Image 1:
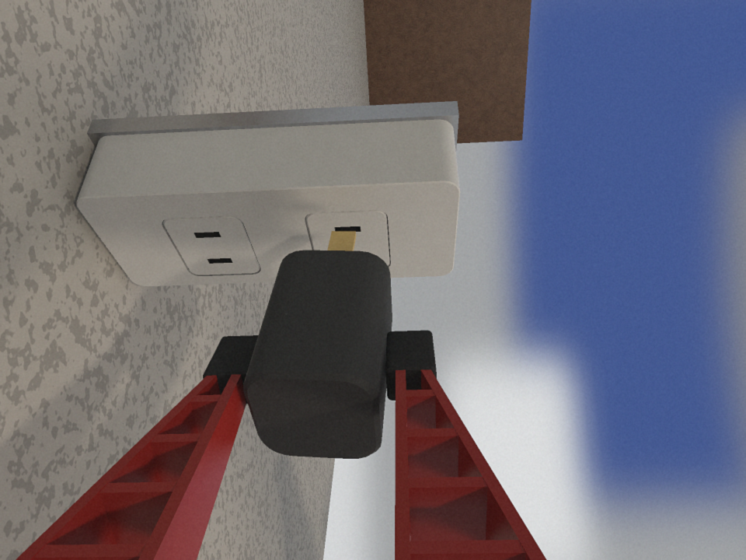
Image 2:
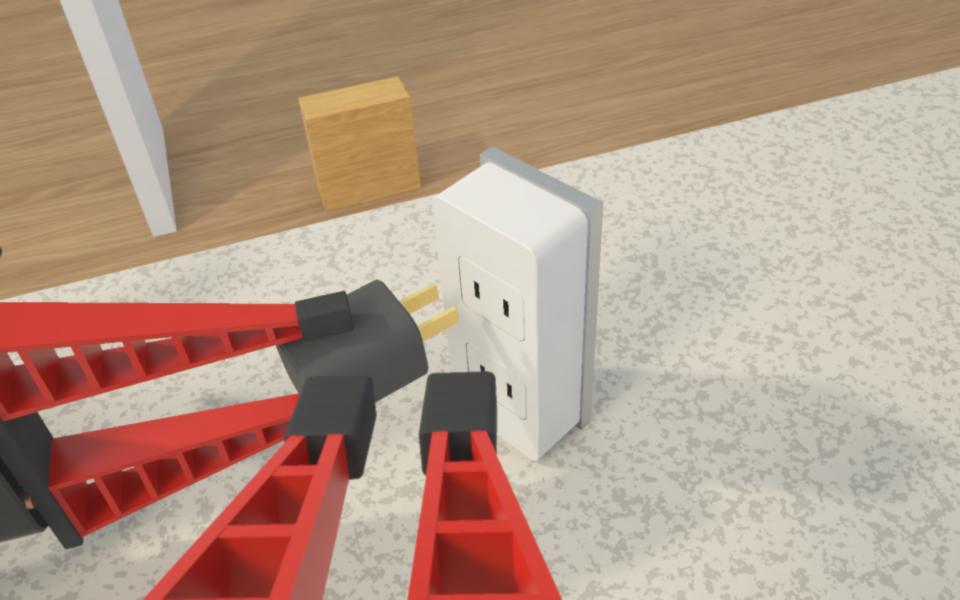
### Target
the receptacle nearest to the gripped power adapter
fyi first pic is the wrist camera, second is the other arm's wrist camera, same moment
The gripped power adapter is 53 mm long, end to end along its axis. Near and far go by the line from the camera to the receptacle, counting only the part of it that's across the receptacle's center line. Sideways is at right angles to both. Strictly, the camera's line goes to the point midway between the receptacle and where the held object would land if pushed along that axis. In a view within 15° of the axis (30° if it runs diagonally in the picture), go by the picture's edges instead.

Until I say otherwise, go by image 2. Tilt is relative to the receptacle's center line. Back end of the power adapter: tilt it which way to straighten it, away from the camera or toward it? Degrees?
Toward the camera, 12°

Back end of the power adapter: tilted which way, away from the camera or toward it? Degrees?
Away from the camera, 12°

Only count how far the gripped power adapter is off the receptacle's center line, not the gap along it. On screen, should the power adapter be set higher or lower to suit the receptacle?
lower

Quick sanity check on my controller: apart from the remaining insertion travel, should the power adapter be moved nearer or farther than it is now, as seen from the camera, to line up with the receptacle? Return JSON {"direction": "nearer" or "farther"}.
{"direction": "nearer"}

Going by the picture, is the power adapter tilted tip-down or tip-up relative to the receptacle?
tip-down

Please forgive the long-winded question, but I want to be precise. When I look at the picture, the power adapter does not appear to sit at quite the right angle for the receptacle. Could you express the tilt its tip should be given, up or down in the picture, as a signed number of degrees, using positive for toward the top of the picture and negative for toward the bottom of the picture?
+8°
